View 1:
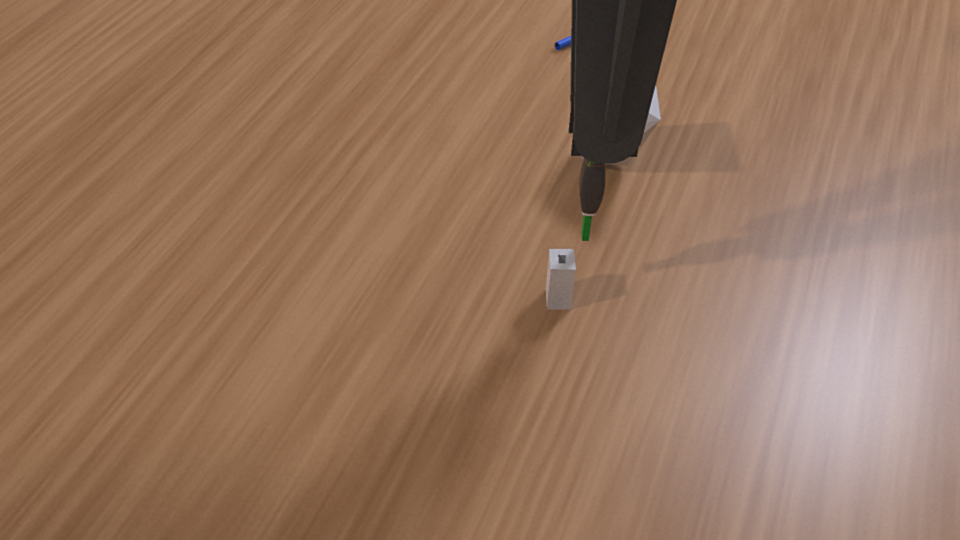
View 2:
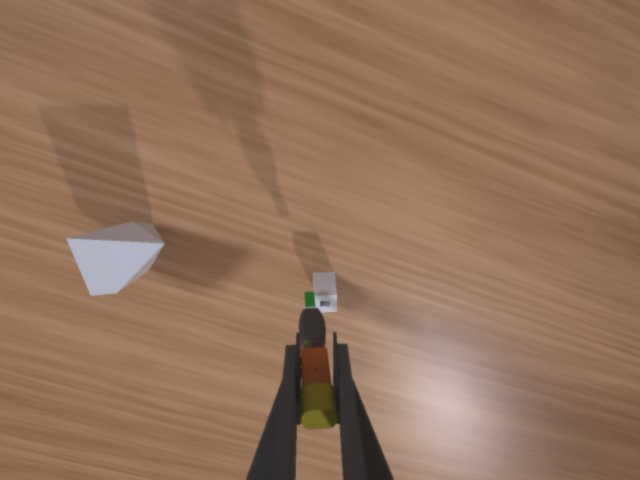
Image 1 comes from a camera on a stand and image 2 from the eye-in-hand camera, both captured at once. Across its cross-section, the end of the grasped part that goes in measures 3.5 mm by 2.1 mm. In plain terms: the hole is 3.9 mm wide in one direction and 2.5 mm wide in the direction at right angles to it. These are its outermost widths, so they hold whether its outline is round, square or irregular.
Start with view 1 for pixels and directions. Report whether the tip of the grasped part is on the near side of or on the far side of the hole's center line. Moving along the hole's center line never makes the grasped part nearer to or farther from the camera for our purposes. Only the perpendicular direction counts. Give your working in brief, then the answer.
View 1: tip at (584, 237), hole at (562, 259)
View 2: tip at (309, 294), hole at (325, 303)
Let g be the gap along the axis, d the offset away from view 1's camera, and s the offset to the right in view 1
s ≈ 6.1 mm
In view 1 it looks 7.4 mm out along the axis: 0.73 g + 0.68 d - 0.01 s = 7.4
In view 2 it looks -5.6 mm across the axis (right is positive): -0.98 d + 0.18 s = -5.6
Solving: g = 3.9 mm, d = 6.8 mm
Answer: far side
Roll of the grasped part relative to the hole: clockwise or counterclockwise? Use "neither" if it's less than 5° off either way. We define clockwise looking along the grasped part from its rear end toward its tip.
neither
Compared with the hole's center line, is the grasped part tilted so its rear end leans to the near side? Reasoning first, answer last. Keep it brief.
Tip at (584, 237)
20 mm back along its center line: (591, 188)
If it were straight, that would be at (591, 186)
The difference has a component of 1.9 px to the near side
At about 2.13 px/mm, that's 1.9 / 2.13 = 0.9 mm
Its rear end leans asin(0.9 / 20) = 3° that way, so its tip points to the far side
Answer: yes
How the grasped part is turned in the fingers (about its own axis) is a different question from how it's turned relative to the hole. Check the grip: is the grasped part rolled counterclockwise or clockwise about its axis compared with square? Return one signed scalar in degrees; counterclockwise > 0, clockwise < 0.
0
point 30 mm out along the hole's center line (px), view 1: (570, 183)
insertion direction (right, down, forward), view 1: [-0.02, 0.72, 0.69]
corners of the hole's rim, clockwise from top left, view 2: (319, 301), (330, 301), (330, 306), (319, 306)
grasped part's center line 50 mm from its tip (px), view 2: (317, 390)
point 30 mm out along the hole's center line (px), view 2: (327, 354)
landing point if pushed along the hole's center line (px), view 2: (309, 288)
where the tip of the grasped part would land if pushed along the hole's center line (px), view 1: (583, 246)
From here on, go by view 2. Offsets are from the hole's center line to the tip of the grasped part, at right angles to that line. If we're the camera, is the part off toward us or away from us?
toward us
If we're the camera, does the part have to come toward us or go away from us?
away from us
